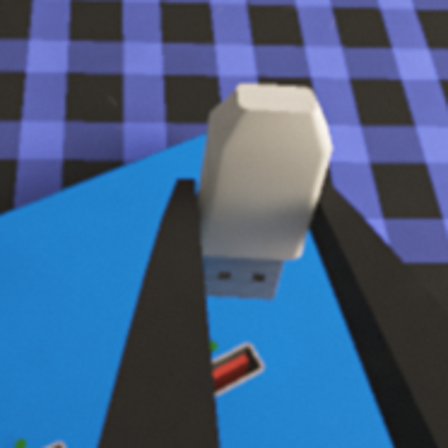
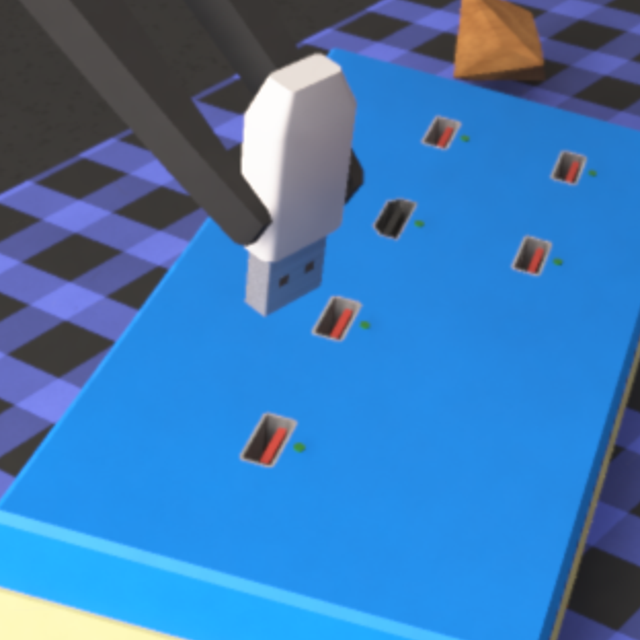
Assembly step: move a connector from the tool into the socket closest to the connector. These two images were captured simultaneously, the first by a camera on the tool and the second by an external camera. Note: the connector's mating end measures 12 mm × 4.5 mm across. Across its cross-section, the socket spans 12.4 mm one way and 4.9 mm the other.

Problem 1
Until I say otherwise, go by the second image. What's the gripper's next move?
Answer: Tilt the connector's back end 6.5° further from the camera, pivoting on its tip. Roll it 27.4° anticlockwise, as seen from its back end. Then push it straight in.
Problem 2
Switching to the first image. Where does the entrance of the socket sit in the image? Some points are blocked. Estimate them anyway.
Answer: (227, 371)
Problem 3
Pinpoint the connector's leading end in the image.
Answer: (235, 286)
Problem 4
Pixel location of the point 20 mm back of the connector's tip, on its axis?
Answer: (253, 202)
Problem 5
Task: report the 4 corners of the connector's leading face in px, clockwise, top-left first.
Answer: (197, 272), (270, 276), (274, 300), (198, 296)
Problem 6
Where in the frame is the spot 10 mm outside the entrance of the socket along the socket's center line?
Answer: (229, 344)
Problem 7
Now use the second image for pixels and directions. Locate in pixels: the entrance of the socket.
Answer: (268, 439)
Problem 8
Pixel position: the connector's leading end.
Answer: (283, 294)
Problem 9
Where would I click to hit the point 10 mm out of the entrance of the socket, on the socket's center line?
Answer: (273, 391)
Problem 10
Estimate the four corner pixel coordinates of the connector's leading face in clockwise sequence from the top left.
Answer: (244, 302), (301, 271), (321, 286), (264, 318)
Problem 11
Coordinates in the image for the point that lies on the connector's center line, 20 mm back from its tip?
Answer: (293, 190)
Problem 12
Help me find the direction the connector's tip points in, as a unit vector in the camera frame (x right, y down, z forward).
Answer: [-0.20, 0.67, 0.72]
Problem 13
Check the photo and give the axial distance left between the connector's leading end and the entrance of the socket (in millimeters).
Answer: 29 mm
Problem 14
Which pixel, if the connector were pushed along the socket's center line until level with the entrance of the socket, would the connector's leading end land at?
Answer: (269, 439)
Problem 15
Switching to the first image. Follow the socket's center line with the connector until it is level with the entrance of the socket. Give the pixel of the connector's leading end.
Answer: (226, 371)
